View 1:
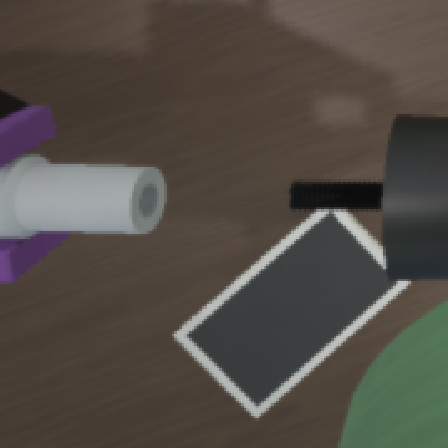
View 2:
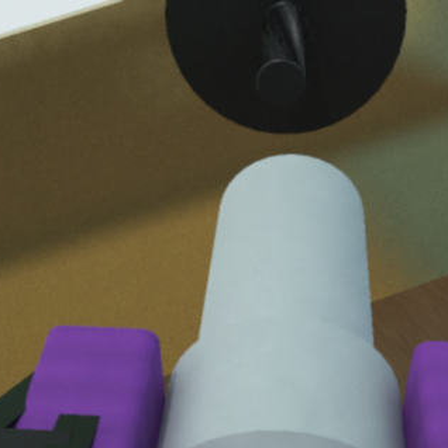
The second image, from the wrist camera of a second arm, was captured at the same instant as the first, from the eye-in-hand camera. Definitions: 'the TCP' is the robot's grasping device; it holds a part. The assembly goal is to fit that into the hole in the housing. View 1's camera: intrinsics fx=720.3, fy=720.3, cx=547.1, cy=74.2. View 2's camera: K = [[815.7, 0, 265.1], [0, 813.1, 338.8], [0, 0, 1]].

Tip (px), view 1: (292, 195)
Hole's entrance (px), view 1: (148, 200)
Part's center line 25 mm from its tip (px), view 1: (422, 196)
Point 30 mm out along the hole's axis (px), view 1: (304, 204)
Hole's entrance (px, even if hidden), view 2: (291, 218)
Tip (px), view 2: (281, 84)
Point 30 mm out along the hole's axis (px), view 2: (297, 74)
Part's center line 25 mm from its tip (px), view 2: (285, 11)
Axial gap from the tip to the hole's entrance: 27.8 mm
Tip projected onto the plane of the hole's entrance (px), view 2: (270, 220)
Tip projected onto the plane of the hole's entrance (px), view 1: (148, 191)

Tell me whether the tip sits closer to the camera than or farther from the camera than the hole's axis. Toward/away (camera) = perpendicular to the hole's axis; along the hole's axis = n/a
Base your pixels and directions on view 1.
Closer

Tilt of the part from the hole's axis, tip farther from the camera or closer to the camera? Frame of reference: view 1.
Closer

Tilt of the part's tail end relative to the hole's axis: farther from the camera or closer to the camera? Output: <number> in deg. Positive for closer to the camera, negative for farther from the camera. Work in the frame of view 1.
-1.6

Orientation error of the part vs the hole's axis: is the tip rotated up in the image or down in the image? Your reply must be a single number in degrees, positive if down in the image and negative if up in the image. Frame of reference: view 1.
1.2

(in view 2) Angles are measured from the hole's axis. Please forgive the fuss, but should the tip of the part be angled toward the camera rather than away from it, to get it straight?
No
